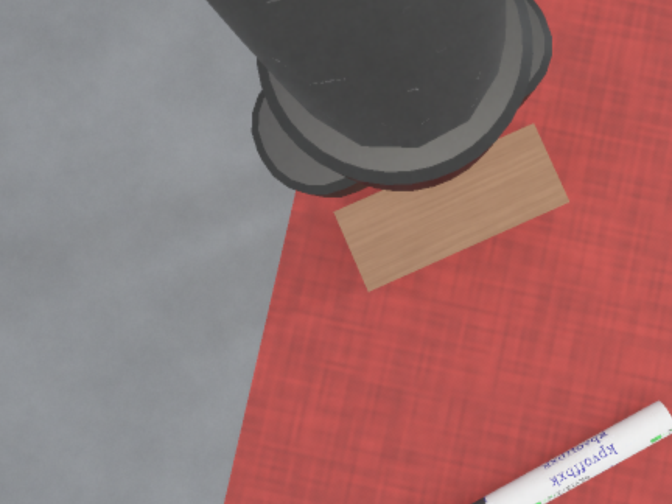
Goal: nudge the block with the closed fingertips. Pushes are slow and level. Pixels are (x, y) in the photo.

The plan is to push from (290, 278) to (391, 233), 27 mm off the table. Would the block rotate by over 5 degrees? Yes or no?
No
